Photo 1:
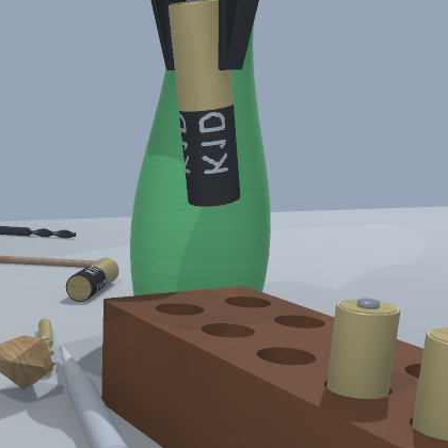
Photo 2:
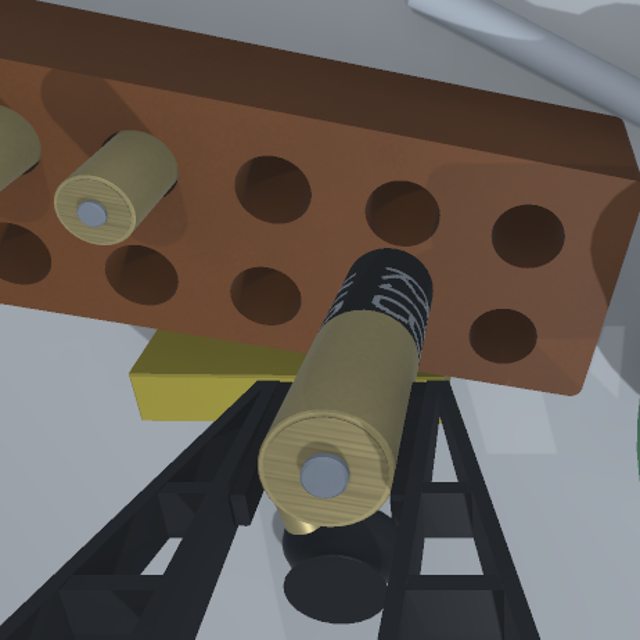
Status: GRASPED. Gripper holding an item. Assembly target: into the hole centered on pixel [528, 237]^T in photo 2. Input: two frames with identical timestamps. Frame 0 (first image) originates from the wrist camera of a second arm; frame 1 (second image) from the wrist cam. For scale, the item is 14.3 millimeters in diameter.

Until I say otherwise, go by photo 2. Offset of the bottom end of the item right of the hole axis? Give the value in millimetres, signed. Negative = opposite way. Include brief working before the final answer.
Tip at [389, 288], hole at [528, 237]
Gap along the axis ≈ 37.0 mm
Pushed straight in, it lands at [414, 188]
Its miss has a component of 117.9 px left
Scale that way ≈ 4.83 px/mm
Offset = 117.9 / 4.83 = 24.4 mm
Answer: -24.4

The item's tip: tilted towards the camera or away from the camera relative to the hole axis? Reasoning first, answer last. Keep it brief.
Tip at [389, 288]
50 mm back along its center line: [326, 472]
If it were straight, that would be at [326, 543]
The difference has a component of 63.9 px towards the camera
At about 6.56 px/mm, that's 63.9 / 6.56 = 9.7 mm
Its back end leans asin(9.7 / 50) = 11° that way, so its tip points away from the camera
Answer: away

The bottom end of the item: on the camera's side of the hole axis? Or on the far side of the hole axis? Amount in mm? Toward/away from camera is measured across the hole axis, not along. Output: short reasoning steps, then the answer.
Photo 2: tip at [389, 288], hole at [528, 237]
Photo 1: tip at [214, 200], hole at [179, 309]
Let g be the gap along the axis, d the offset away from photo 2's camera, and s the offset to the right in photo 2
s ≈ -24.4 mm
In photo 2 it looks 7.7 mm out along the axis: 0.5 g + 0.86 d + 0.13 s = 7.7
In photo 1 it looks 30.0 mm out along the axis: 0.97 g + 0.15 d + 0.19 s = 30.0
Solving: g = 37.1 mm, d = -8.9 mm
Answer: camera's side, 8.9 mm
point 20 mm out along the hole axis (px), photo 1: [182, 246]
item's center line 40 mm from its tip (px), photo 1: [200, 43]
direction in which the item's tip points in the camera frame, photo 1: [0.12, 0.90, 0.42]
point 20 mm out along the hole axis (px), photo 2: [529, 289]
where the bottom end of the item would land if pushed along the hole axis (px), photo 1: [206, 331]

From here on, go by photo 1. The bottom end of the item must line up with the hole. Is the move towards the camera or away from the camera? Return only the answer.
away

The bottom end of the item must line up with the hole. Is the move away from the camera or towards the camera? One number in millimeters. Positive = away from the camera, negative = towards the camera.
+24.6

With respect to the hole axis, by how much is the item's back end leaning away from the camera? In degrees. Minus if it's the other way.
-7

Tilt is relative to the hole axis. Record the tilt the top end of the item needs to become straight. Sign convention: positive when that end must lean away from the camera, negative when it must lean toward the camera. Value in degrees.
7°

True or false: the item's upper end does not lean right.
true

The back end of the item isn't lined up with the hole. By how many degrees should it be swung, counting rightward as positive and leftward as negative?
+9°
